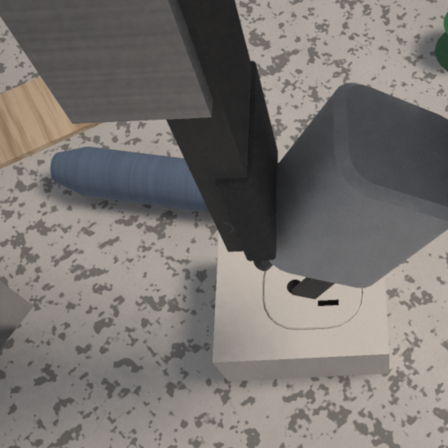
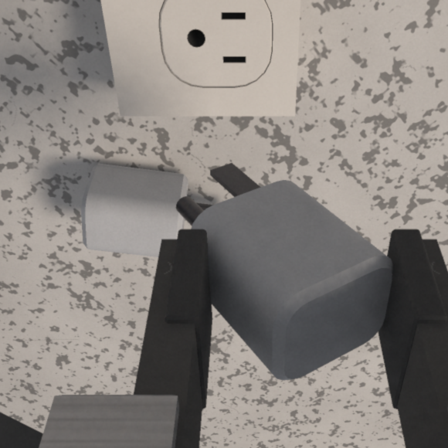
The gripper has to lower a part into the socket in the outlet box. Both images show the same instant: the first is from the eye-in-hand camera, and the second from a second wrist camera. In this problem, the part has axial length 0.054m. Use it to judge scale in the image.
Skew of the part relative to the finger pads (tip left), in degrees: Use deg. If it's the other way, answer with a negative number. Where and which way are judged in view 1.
33
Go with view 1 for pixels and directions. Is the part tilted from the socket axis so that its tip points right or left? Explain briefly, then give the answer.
Tip at [283, 267]
50 mm back along its center line: [397, 159]
If it were straight, that would be at [242, 145]
The difference has a component of 147.2 px right
At about 5.5 px/mm, that's 147.2 / 5.5 = 26.8 mm
Its tail end leans asin(26.8 / 50) = 32° that way, so its tip points left
=> Left
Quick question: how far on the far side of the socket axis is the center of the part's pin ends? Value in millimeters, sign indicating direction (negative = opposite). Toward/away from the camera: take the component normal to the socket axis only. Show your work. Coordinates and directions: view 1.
View 1: tip at [283, 267], socket at [312, 285]
View 2: tip at [204, 196], socket at [216, 38]
Let g be the gap along the axis, d the offset away from view 1's camera, and s the offset to the right in view 1
s ≈ -6.2 mm
In view 1 it looks 6.0 mm out along the axis: 0.42 g + 0.91 d + 0.03 s = 6.0
In view 2 it looks 37.0 mm out along the axis: 0.38 g - 0.85 d - 0.37 s = 37.0
Solving: g = 52.4 mm, d = -17.4 mm
=> -17.4
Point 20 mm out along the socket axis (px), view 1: [305, 259]
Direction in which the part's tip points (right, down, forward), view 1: [-0.53, 0.36, 0.76]
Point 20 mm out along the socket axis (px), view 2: [213, 68]
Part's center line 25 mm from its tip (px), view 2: [258, 248]
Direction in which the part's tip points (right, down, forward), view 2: [-0.55, -0.57, 0.61]
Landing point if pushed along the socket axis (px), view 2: [214, 96]
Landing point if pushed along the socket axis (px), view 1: [308, 338]
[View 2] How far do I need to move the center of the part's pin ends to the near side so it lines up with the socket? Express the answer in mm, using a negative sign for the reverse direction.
18.3
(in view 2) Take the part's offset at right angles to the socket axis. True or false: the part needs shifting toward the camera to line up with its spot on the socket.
True
